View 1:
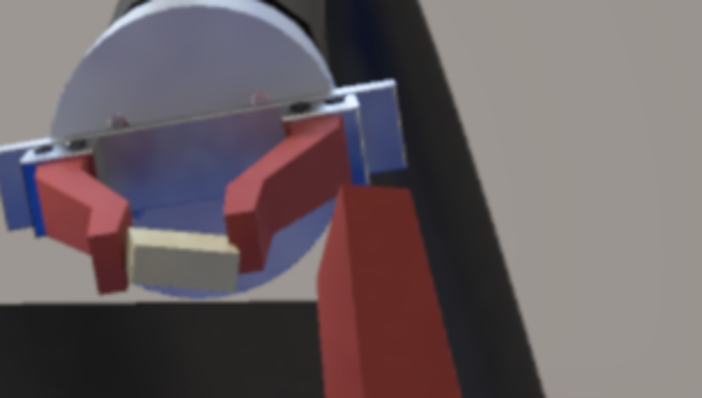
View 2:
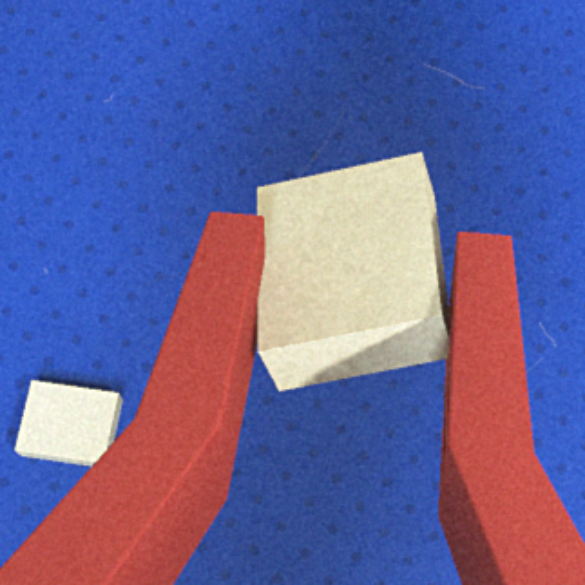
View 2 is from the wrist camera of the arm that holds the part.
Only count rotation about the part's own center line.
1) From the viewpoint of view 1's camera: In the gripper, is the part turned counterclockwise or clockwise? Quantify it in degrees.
clockwise, 15°

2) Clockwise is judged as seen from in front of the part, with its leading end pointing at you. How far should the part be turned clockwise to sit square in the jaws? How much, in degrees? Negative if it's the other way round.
-15

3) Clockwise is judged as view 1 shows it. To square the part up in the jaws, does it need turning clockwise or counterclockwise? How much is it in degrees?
counterclockwise, 15°

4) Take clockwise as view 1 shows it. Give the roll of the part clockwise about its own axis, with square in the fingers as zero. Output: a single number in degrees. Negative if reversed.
15
